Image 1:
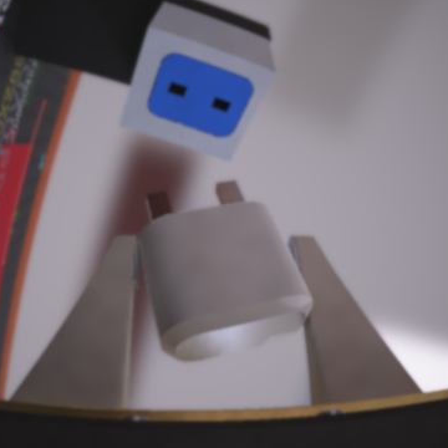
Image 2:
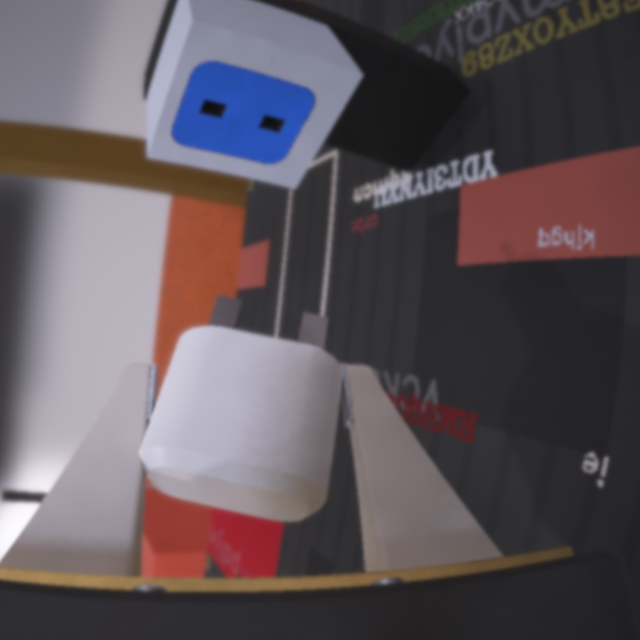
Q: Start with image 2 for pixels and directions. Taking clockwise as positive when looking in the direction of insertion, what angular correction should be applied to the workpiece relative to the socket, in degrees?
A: 18°
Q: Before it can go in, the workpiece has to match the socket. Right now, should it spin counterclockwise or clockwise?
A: clockwise
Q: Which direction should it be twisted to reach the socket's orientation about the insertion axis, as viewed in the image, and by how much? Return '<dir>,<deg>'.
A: clockwise,18
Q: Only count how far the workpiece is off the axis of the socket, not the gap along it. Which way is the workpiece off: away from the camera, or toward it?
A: away
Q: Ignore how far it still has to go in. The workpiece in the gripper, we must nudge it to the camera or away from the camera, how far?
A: To the camera, 7.3 mm.
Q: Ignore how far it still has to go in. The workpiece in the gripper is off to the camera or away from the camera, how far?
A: Away from the camera, 7.3 mm.
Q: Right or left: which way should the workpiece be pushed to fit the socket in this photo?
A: It should be pushed to the right.
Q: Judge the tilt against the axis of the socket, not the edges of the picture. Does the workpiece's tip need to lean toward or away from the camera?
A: It needs to lean toward the camera.
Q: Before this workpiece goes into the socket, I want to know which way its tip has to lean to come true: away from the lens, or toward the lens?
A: Toward the lens
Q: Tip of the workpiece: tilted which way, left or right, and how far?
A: 17° to the right
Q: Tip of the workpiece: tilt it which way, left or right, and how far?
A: 17° to the left
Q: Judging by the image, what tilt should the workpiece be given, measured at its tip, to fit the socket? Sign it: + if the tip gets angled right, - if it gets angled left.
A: -17°
